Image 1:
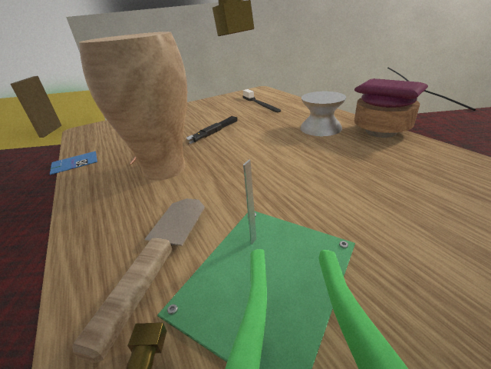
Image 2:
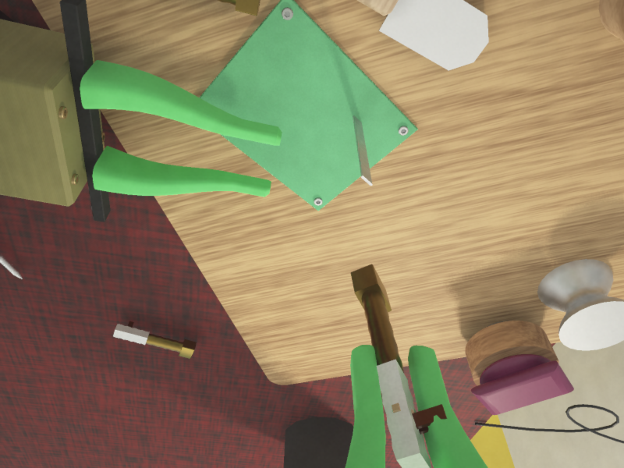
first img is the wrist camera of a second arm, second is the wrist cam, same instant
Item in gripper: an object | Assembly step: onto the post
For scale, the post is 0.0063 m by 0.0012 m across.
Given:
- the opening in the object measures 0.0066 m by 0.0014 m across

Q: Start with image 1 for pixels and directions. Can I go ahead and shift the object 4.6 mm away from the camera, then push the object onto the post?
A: Not yet. Swing the object's tail end 5° right and 3° towards the camera, pivoting on its leading end. Twist it 21° counterclockwise, as seen from its tail end. Then make that move, and push it straight on.
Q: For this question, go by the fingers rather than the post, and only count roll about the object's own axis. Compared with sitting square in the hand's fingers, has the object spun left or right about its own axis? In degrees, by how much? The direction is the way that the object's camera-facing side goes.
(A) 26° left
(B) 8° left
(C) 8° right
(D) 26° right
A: D
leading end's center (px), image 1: (236, 32)
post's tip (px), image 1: (246, 162)
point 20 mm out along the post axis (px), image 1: (243, 124)
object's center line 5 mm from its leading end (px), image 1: (233, 17)
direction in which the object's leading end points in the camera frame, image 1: [0.17, 0.85, 0.50]
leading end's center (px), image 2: (368, 281)
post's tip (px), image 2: (366, 180)
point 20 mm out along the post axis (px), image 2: (371, 210)
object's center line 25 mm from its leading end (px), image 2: (383, 343)
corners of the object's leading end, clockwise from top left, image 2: (349, 271), (372, 263), (386, 290), (364, 298)
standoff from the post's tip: 57.8 mm
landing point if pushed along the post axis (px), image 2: (355, 179)
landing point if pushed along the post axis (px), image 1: (247, 166)
